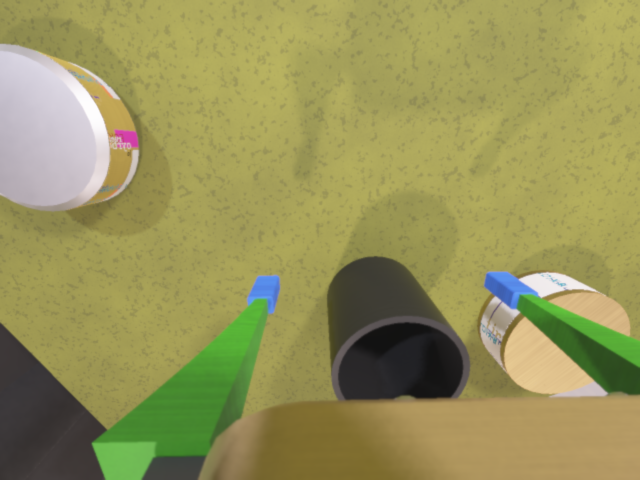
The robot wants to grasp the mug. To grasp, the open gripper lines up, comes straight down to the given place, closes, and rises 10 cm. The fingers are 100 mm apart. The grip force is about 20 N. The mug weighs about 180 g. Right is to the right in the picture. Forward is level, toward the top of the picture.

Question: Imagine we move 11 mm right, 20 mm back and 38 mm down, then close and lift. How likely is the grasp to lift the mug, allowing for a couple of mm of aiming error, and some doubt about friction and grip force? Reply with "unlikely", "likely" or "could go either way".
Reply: unlikely

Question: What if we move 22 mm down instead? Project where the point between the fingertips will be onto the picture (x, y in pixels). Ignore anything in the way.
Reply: (373, 263)

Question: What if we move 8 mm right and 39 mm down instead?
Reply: (380, 252)

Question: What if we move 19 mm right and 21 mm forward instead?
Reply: (425, 240)

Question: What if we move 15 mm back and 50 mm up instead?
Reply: (411, 388)

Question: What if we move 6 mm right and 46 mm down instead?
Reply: (375, 248)

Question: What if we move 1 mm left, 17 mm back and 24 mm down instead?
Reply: (369, 289)

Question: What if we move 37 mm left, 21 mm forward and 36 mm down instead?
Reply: (307, 220)
